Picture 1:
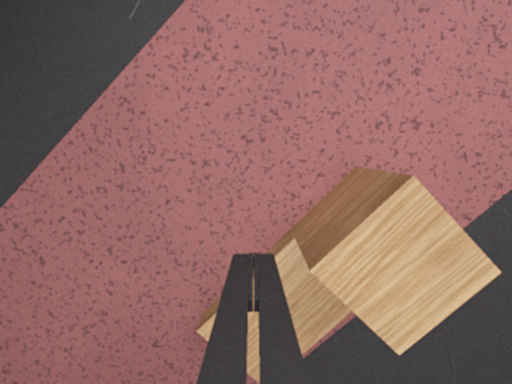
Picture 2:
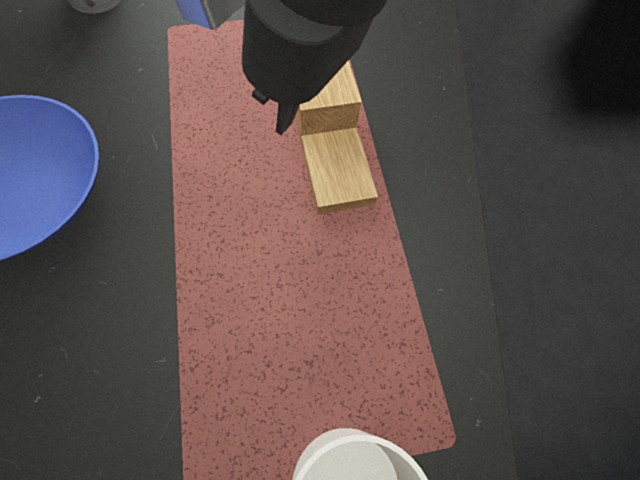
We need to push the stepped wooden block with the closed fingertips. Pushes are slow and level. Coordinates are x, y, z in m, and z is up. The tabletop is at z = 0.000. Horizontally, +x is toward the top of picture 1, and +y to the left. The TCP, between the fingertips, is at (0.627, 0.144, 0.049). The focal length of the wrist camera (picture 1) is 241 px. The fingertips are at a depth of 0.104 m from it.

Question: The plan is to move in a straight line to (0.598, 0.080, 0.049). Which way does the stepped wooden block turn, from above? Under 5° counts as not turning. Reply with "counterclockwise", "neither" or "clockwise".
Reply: neither

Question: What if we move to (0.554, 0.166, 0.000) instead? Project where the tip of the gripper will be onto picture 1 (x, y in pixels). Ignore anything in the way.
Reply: (220, 327)
